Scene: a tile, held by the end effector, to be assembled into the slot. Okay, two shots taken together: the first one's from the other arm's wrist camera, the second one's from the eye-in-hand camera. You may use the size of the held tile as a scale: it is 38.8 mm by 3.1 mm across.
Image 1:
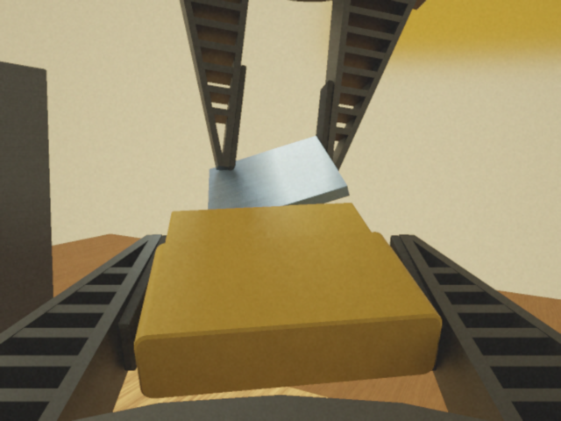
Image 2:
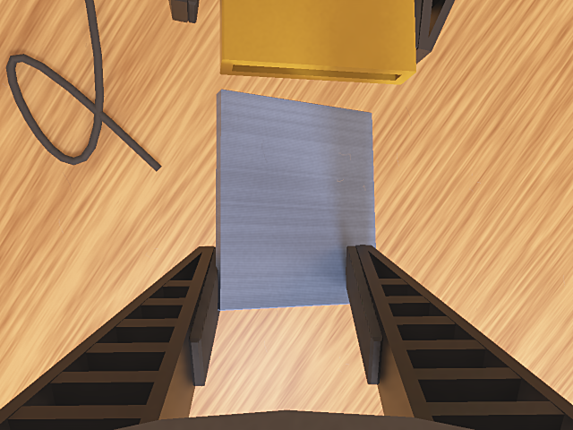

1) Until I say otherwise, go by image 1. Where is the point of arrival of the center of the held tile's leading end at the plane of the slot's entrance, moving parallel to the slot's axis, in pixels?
(282, 224)

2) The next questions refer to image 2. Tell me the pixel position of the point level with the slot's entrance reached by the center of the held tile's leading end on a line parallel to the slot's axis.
(298, 72)

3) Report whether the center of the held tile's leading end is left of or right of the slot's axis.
Left

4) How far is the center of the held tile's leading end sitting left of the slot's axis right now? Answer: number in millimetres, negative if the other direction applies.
+5

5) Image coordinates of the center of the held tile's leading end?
(299, 103)

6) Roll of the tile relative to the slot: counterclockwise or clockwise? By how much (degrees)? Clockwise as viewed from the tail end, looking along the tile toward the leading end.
Clockwise, 15.9°

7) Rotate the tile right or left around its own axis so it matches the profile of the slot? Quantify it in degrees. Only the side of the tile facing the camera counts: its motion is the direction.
Left, 15.9°

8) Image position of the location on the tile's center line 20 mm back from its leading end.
(300, 189)

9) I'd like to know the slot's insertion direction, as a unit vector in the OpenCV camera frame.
[-0.01, -1.00, 0.08]

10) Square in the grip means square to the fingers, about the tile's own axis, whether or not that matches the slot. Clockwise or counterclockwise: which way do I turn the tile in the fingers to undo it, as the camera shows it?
counterclockwise

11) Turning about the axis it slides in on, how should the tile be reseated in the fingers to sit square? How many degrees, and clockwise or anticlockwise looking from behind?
26.4 degrees anticlockwise

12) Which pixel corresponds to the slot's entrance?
(318, 73)

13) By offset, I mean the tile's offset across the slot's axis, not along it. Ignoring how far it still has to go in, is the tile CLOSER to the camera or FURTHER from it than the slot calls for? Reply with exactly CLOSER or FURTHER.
CLOSER

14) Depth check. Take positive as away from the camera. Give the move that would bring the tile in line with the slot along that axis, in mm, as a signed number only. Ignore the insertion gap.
+1

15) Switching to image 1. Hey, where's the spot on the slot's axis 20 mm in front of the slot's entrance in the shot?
(257, 194)

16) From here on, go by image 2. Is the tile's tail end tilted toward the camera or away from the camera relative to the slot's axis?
Toward

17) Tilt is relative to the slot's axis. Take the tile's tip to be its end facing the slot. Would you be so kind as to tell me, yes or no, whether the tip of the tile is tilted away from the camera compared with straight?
Yes

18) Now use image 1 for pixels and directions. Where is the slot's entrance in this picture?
(264, 223)

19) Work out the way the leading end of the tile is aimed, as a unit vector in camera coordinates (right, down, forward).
[0.12, 0.42, -0.90]

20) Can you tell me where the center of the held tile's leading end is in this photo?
(278, 212)

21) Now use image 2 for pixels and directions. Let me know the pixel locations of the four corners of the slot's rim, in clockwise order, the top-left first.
(233, 64), (402, 74), (395, 80), (231, 71)

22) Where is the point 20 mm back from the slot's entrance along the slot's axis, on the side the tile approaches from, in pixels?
(319, 158)

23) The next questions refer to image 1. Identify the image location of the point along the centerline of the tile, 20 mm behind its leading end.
(271, 184)
